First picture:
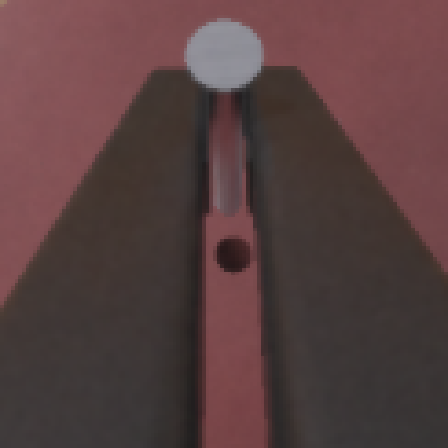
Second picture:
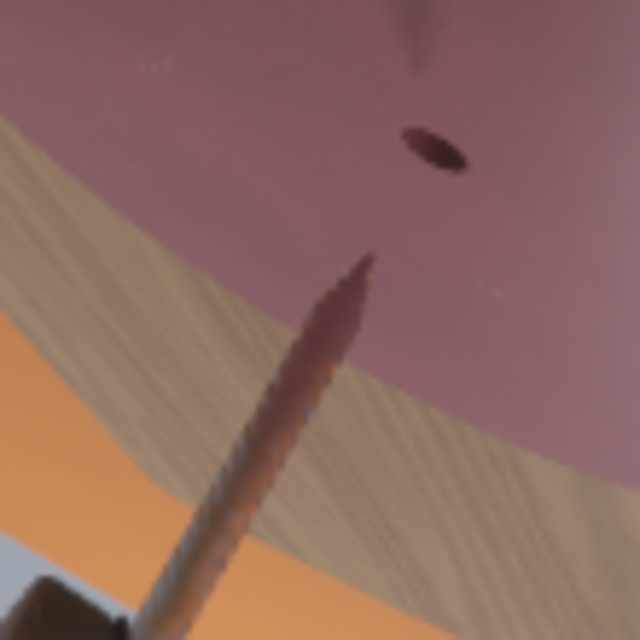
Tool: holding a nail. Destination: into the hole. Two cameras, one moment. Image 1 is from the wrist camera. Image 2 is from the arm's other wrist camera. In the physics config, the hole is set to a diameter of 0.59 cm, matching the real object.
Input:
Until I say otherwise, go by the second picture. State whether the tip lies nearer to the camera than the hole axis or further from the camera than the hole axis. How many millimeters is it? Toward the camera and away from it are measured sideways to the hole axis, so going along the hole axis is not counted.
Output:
2.0 mm further

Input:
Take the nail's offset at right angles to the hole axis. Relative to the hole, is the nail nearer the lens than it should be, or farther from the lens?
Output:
Farther

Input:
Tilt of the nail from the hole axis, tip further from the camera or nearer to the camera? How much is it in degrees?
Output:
5.5° further

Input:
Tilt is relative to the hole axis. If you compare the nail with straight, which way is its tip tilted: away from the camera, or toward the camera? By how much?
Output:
Away from the camera, 5.5 degrees

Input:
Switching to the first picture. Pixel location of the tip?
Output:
(229, 215)

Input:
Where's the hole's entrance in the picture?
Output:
(233, 254)

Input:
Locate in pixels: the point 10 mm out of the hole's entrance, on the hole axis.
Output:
(232, 225)

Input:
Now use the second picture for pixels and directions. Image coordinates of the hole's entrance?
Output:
(434, 150)

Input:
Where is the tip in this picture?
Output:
(371, 254)

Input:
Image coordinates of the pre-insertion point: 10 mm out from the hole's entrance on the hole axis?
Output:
(373, 256)

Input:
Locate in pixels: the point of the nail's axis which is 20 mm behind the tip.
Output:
(249, 472)

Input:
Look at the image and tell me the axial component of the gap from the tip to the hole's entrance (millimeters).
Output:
9.3

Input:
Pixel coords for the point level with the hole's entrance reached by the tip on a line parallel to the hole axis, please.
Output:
(428, 157)

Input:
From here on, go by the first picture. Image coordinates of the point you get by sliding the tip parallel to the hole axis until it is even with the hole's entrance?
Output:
(230, 242)

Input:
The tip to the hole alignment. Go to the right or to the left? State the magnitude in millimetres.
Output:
0.4 mm right
